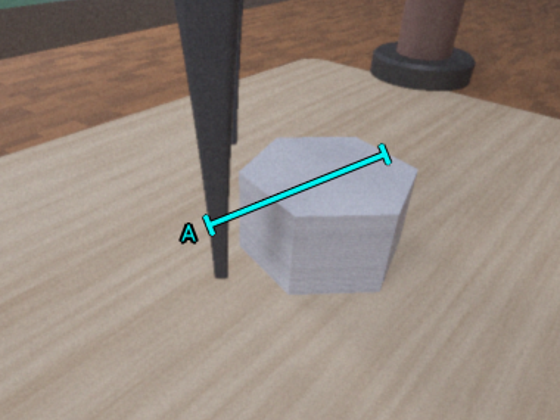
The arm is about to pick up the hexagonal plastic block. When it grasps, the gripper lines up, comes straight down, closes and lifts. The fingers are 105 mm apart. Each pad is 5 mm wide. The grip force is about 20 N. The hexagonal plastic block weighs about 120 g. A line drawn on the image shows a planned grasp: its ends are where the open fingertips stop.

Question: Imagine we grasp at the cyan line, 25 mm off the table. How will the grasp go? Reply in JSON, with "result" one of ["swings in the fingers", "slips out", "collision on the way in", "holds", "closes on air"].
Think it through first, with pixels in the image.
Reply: Open fingertips: (209, 225) and (384, 154)
Way in: clear.
The fingers overlap it by 13 mm from their tips.
Width at the pads: 64 mm
Once gripped, the pads press on it head-on.
Weight: about 120 g
Center of mass: (324, 209), 13 mm horizontally from the middle of where it's gripped
The pads can hold that.
Answer: {"result": "holds"}
